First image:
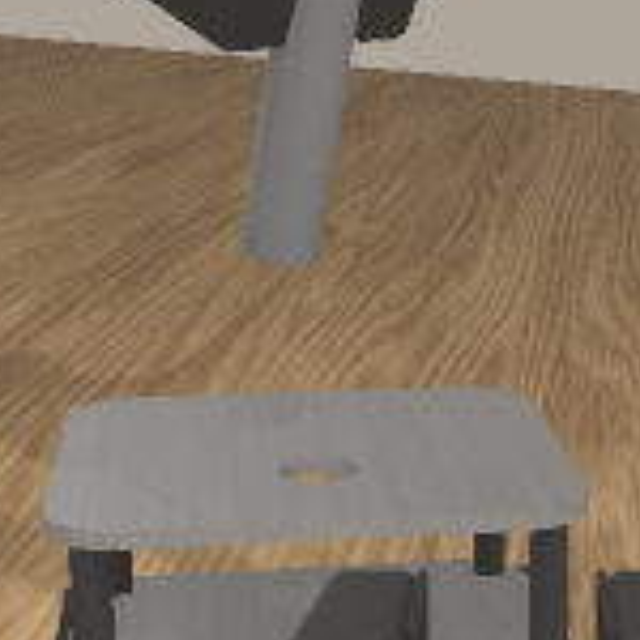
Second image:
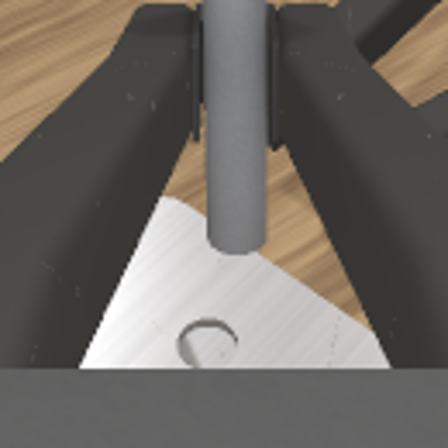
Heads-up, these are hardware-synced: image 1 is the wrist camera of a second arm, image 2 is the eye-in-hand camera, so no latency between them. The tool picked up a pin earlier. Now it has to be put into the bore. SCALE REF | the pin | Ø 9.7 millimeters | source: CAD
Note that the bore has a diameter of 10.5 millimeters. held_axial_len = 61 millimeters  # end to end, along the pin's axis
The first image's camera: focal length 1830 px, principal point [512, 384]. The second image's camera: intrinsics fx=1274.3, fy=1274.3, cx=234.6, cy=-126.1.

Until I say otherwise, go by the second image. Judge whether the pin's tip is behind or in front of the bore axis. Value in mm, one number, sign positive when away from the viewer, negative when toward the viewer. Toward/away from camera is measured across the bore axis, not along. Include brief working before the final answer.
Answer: The second image: leading end at [237, 236], bore at [207, 344]
The first image: leading end at [279, 252], bore at [318, 469]
Let g be the gap along the axis, d the offset away from the second image's camera, and s the offset to the right in the second image
s ≈ 5.1 mm
In the second image it looks 16.1 mm out along the axis: 0.58 g + 0.81 d - 0.02 s = 16.1
In the first image it looks 26.8 mm out along the axis: 0.95 g - 0.21 d - 0.21 s = 26.8
Solving: g = 29.1 mm, d = -0.9 mm
Answer: -0.9
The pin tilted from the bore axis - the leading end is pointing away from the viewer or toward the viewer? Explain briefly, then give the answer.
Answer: If it were straight, the pin would be seen about 40° from end-on
It's seen about 53° from end-on
Its back end leans 53 - 40 = 13° away from the viewer, so its leading end points toward the viewer
Answer: toward
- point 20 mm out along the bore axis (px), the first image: [315, 318]
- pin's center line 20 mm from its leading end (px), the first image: [303, 95]
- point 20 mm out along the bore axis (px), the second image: [206, 268]
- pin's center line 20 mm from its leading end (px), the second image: [236, 128]
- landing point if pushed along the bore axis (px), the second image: [237, 348]
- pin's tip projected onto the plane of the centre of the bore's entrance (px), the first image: [285, 477]
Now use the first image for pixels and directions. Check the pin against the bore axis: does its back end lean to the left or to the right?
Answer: right
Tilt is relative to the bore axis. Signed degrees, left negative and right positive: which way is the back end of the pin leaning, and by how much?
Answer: +10°
